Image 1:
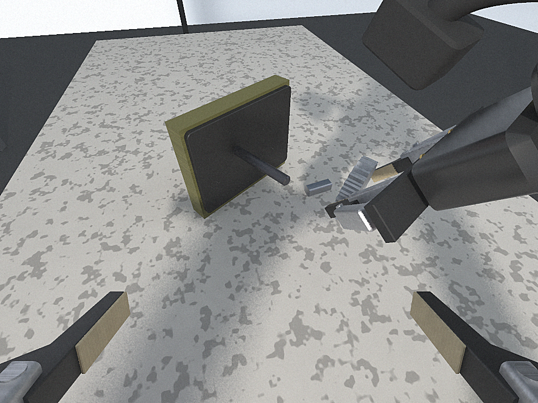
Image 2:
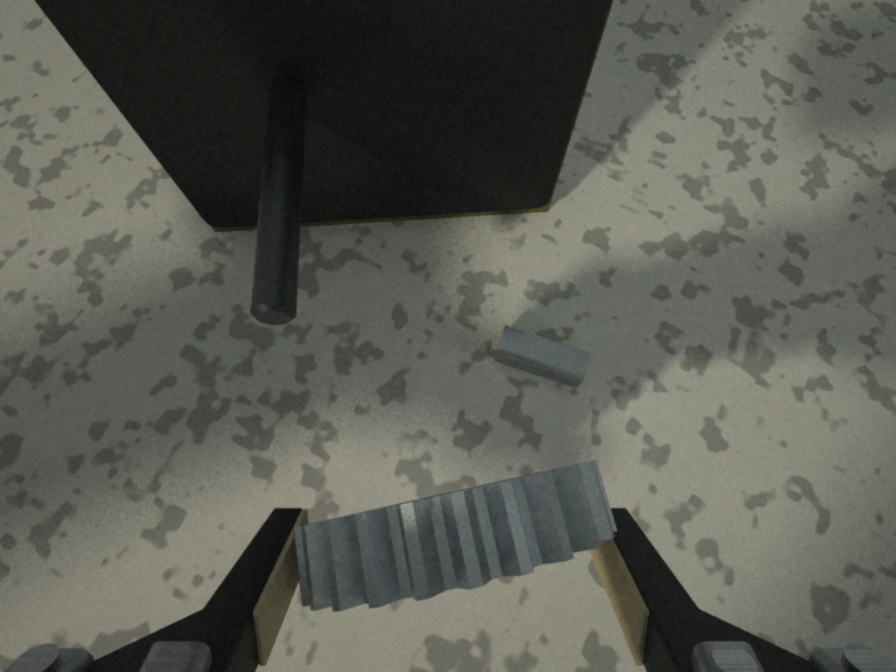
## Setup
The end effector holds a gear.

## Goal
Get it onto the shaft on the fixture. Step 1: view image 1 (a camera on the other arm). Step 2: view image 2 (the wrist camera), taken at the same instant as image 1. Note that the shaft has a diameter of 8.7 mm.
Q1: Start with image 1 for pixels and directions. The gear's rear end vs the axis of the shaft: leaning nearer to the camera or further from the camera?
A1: Further
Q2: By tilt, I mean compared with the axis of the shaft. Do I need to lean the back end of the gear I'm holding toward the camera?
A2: Yes.
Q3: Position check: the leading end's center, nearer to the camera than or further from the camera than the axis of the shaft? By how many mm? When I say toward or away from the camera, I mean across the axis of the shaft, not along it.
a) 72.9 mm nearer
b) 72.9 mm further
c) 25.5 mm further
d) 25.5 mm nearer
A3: c
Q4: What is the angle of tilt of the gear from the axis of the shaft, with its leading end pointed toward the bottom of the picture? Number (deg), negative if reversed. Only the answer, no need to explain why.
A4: +2
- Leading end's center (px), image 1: [346, 186]
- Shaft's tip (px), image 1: [287, 181]
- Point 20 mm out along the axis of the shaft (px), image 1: [307, 193]
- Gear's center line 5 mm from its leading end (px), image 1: [352, 189]
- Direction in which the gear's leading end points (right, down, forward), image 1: [-0.81, -0.48, 0.34]
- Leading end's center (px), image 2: [447, 493]
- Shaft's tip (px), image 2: [273, 318]
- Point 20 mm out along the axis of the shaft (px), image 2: [266, 418]
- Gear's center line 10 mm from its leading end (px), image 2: [459, 551]
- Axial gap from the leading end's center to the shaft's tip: 35.1 mm
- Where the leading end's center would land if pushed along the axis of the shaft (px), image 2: [435, 317]
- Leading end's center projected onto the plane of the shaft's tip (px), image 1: [311, 167]
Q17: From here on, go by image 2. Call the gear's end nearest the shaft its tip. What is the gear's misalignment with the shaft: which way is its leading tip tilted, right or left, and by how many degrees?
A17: Left, 8 degrees
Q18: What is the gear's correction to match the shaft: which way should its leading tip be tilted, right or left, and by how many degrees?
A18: Right, 8 degrees
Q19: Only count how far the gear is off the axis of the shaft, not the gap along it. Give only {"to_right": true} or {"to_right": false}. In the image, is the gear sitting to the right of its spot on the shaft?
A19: {"to_right": true}
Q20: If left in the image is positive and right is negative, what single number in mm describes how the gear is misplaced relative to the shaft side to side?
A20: -32.3 mm
